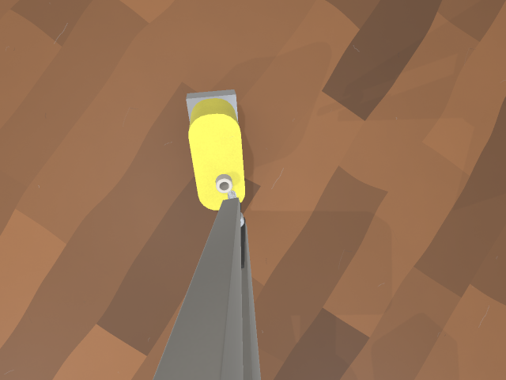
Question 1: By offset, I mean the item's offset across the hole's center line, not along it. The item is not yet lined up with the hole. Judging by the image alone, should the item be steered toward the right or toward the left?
Toward the left

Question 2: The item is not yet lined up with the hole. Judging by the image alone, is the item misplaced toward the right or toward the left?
Toward the right

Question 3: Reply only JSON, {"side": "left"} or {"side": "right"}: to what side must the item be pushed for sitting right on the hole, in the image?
{"side": "left"}
